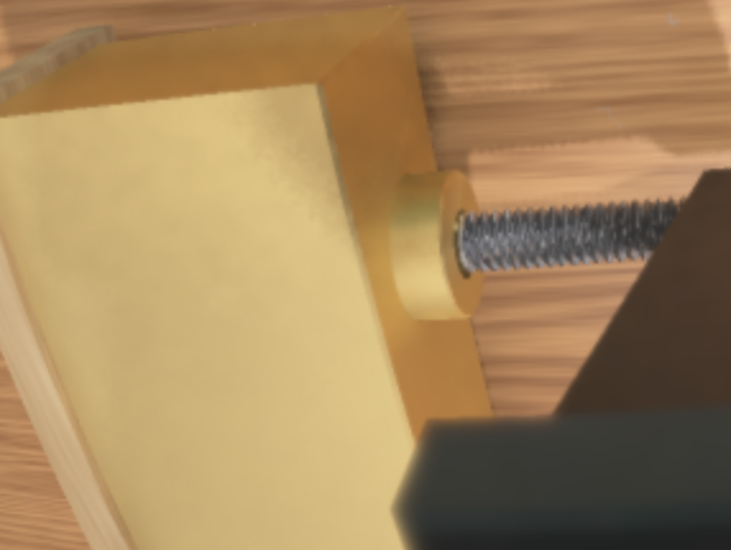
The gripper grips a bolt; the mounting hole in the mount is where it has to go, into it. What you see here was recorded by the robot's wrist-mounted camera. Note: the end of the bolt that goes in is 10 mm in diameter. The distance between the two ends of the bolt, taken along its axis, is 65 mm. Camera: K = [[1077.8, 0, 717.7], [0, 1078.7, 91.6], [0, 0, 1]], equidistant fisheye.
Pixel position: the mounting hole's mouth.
(464, 243)
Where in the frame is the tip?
(465, 242)
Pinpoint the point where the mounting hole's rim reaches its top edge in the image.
(461, 208)
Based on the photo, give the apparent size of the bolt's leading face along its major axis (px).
60 px
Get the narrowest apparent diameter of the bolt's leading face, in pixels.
17 px
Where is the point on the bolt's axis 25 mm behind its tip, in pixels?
(620, 231)
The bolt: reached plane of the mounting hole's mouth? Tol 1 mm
yes
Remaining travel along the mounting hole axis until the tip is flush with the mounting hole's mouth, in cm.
0.02 cm
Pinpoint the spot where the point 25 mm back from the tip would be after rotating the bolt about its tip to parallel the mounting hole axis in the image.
(620, 231)
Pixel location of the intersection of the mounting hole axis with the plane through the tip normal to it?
(465, 243)
